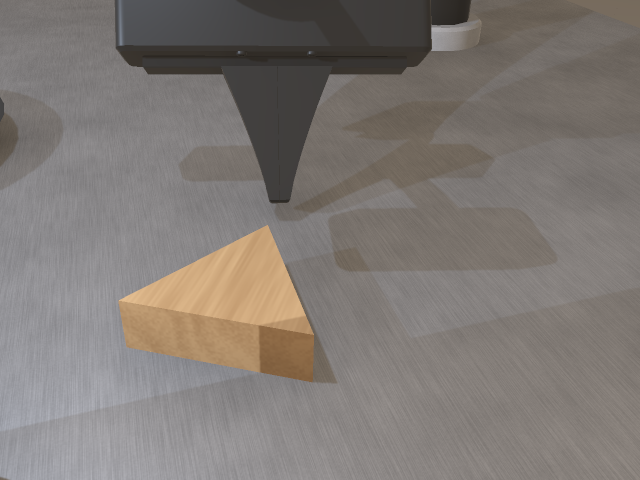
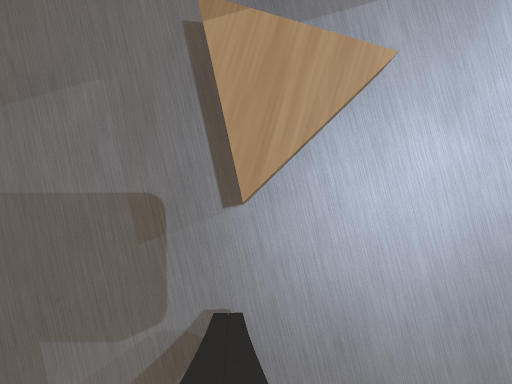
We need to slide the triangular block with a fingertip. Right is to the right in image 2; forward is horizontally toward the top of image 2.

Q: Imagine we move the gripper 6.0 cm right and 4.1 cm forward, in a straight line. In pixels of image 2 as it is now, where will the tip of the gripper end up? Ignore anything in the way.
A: (391, 210)

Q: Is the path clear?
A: Yes
